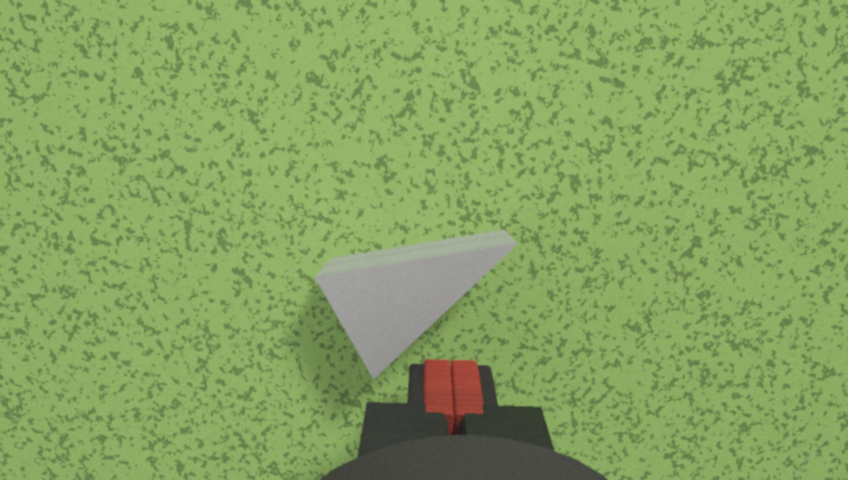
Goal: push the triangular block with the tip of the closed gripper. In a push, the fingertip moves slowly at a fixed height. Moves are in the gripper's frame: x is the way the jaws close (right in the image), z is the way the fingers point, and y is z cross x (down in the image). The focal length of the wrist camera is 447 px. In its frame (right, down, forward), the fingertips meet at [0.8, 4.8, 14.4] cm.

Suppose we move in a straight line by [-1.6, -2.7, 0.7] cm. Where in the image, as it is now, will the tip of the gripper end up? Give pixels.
[398, 305]

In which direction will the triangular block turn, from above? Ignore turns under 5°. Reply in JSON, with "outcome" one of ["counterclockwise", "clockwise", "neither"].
{"outcome": "clockwise"}
